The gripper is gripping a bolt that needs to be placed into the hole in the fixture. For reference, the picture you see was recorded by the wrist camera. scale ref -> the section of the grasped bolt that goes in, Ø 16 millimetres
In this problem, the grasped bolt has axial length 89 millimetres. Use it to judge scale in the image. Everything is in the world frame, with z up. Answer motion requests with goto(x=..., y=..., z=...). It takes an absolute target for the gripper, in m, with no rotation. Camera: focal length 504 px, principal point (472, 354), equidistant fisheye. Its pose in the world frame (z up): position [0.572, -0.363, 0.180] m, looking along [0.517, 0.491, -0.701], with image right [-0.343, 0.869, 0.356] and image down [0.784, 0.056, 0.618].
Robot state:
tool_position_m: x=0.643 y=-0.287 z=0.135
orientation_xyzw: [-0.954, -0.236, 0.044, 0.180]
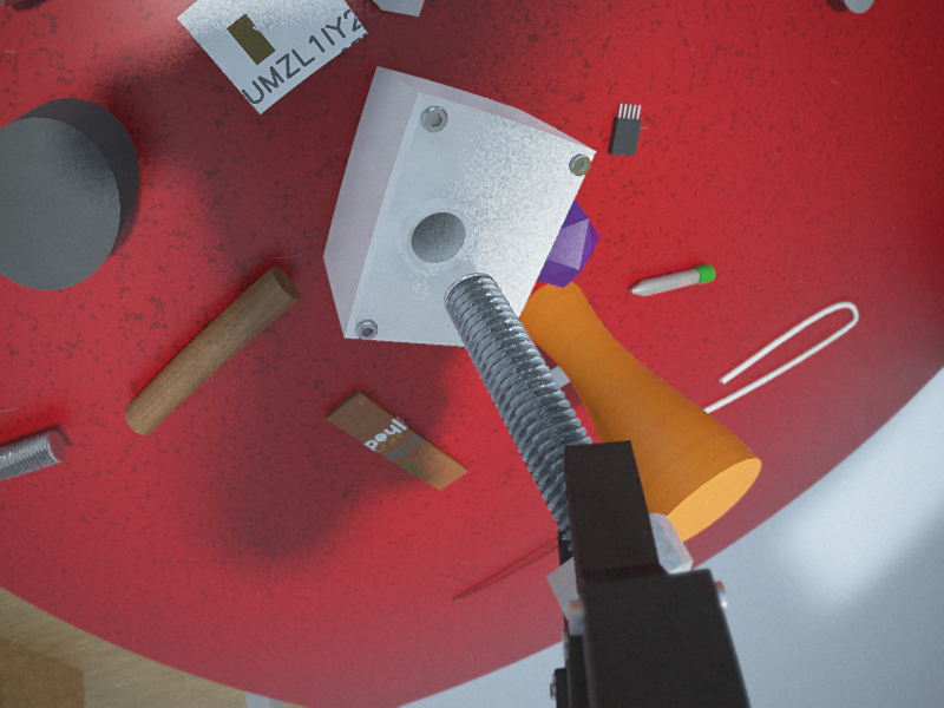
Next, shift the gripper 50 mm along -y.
goto(x=0.643, y=-0.337, z=0.135)
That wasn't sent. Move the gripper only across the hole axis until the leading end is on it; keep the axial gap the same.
goto(x=0.634, y=-0.295, z=0.135)
